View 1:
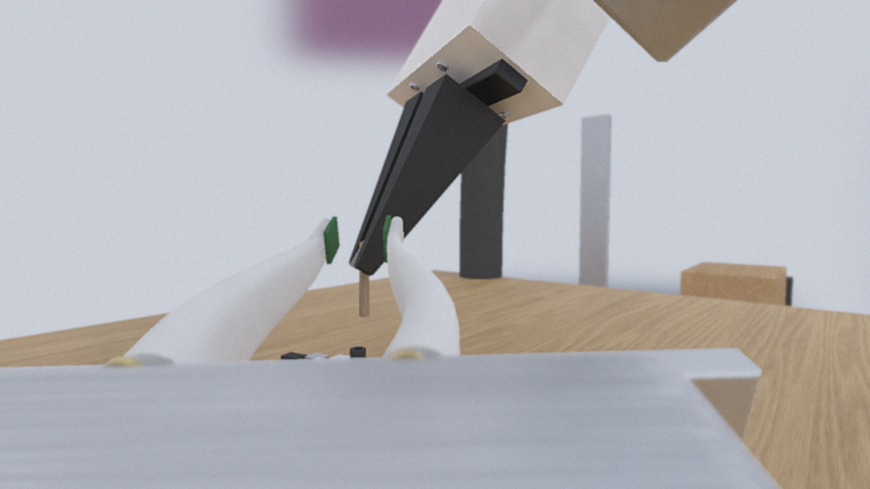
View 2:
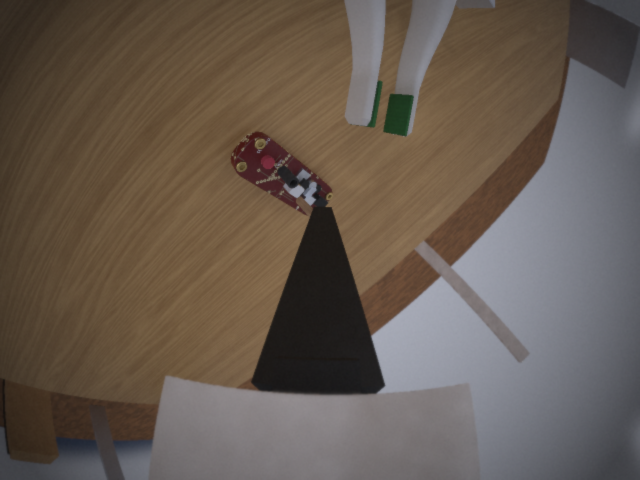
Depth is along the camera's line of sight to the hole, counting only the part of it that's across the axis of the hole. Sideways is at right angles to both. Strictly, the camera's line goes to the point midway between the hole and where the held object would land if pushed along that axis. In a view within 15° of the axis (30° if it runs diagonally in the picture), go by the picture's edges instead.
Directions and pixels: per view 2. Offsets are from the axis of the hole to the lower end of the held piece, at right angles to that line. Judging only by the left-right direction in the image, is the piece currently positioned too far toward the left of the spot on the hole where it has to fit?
Yes

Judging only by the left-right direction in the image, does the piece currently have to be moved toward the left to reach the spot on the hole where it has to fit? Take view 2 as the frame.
No

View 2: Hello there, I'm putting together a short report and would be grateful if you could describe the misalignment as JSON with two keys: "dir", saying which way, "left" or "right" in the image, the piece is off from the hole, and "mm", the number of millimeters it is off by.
{"dir": "left", "mm": 4}
